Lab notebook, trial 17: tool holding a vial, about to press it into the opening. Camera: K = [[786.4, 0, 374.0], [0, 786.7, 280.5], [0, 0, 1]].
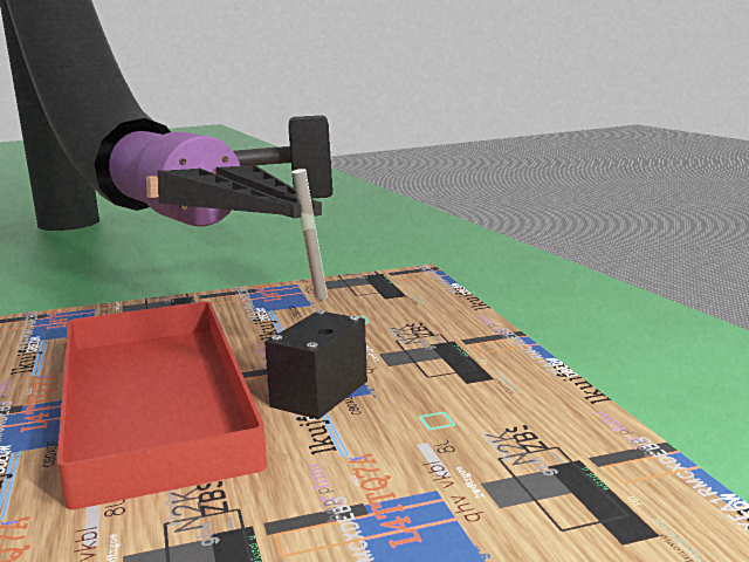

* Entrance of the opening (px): [325, 331]
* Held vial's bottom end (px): [321, 301]
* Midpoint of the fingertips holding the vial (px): [308, 210]
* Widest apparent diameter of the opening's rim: 15 px
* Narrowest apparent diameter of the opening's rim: 6 px
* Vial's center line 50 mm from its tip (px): [308, 228]
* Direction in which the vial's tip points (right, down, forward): [0.13, 0.91, 0.39]
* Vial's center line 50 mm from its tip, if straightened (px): [317, 225]
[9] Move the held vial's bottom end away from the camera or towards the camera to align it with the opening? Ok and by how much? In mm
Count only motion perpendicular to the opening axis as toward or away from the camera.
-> Away, 0.6 mm
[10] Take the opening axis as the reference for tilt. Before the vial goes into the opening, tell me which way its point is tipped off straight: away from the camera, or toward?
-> Away
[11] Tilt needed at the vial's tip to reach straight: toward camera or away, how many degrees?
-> Toward, 4°
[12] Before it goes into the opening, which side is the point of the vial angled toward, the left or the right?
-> It's angled toward the right.
